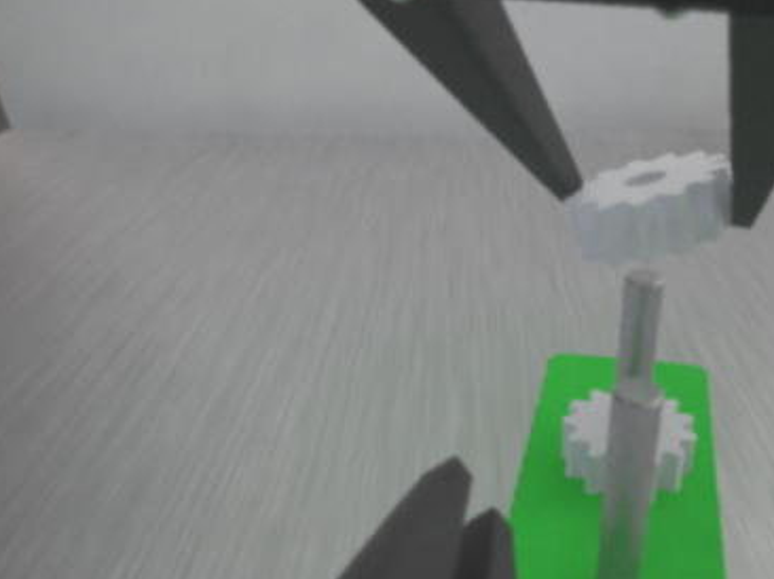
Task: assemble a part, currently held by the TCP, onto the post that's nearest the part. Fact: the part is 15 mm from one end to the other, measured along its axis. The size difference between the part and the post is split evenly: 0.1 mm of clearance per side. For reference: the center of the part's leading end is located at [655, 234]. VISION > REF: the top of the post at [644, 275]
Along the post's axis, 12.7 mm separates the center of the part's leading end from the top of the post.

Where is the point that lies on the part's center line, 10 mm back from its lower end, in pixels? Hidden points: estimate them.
[648, 198]

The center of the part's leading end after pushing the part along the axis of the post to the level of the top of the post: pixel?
[650, 277]

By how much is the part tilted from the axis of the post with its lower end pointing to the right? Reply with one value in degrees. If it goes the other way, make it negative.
+16.2

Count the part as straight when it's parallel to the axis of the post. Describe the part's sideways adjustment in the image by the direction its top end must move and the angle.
Right, 16.2°

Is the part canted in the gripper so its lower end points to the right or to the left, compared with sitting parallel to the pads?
Right

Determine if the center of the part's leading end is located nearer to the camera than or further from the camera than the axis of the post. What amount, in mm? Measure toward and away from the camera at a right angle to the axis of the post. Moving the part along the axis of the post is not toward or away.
Nearer, 0.6 mm

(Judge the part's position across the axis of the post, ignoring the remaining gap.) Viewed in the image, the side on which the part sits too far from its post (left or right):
Right

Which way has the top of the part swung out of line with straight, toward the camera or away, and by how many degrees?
Away from the camera, 1.8°

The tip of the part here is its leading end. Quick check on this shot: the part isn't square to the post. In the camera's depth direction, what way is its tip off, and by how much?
Toward the camera, 1.8°

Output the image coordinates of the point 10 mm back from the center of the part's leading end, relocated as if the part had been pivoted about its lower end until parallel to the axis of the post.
[659, 197]
